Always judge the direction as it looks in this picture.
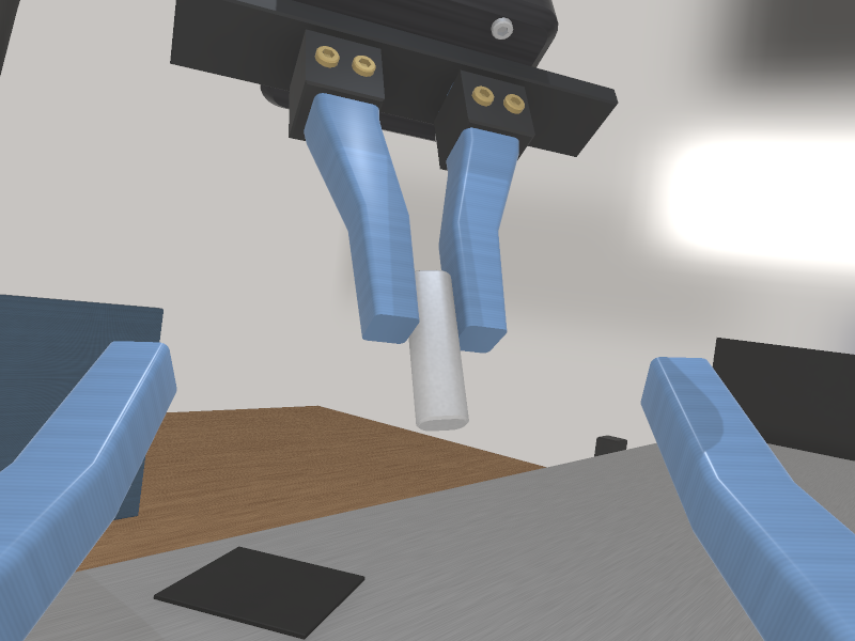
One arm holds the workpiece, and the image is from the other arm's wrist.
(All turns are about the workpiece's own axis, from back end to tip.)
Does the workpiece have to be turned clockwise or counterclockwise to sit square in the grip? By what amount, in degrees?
17° clockwise

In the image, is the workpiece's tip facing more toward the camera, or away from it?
Toward

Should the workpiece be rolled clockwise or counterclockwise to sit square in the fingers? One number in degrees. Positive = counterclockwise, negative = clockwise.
-17
